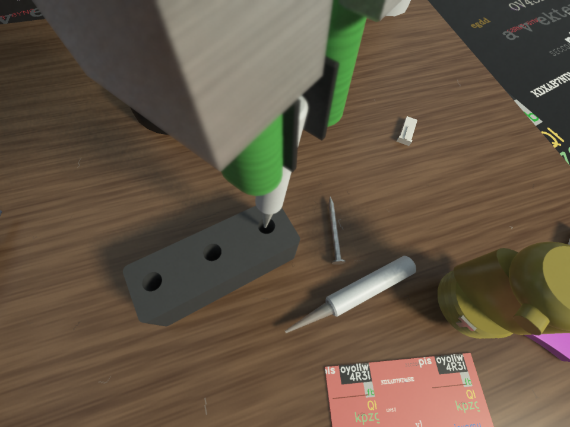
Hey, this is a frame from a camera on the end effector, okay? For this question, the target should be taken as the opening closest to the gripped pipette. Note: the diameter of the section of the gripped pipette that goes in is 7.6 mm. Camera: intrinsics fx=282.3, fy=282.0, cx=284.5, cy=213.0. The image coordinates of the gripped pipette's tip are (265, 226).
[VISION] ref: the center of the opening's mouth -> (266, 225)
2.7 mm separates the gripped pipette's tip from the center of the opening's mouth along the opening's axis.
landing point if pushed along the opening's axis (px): (265, 228)
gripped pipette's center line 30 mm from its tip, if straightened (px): (264, 201)
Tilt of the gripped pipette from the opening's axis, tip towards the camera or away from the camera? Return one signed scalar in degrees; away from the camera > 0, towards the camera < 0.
0.8
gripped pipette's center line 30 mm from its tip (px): (269, 202)
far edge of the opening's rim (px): (266, 218)
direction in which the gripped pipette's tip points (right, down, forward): [-0.12, 0.40, 0.91]
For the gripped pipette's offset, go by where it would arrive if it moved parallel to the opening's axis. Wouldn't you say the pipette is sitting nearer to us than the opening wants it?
Yes
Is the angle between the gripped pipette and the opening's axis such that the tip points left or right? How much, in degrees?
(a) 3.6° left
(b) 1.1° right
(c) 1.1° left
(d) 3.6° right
a
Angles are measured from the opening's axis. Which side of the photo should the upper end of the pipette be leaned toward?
The left.
